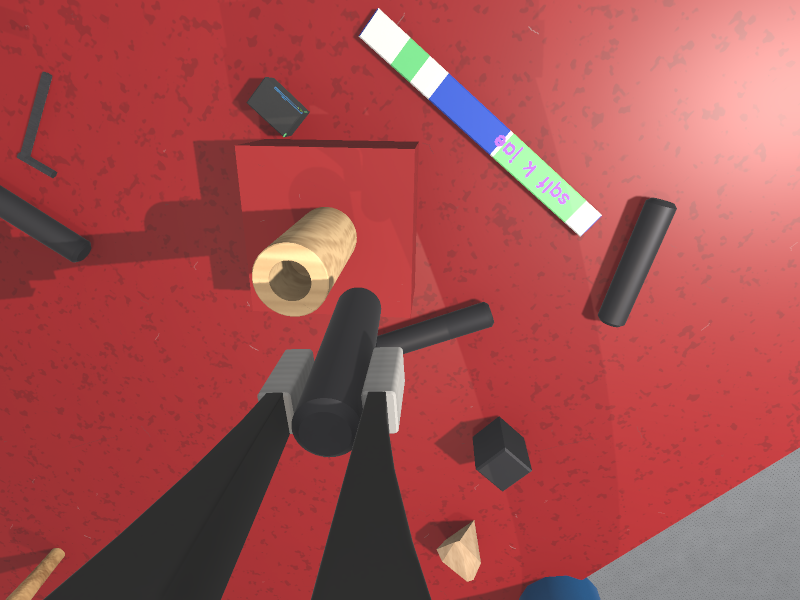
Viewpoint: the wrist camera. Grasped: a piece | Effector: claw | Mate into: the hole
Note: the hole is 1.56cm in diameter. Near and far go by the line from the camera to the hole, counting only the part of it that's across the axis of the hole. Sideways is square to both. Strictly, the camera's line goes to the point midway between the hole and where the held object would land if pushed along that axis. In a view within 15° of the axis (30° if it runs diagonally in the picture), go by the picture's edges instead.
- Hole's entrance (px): [289, 281]
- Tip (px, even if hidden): [359, 306]
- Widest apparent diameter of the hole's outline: 44 px
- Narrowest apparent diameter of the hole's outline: 39 px
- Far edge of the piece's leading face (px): [351, 318]
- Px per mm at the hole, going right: 2.8
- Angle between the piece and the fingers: 3°
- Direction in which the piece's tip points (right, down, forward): [0.03, -0.37, 0.93]
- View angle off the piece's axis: 23°
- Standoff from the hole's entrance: 8 mm
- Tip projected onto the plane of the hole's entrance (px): [363, 296]
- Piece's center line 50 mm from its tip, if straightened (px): [328, 383]
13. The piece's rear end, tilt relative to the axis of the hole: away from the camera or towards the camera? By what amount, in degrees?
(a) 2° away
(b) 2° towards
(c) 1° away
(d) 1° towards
b
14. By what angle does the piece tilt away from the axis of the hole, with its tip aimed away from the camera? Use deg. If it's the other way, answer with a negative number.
2
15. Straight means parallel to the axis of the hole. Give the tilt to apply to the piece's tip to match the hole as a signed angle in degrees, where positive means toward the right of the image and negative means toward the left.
+2°
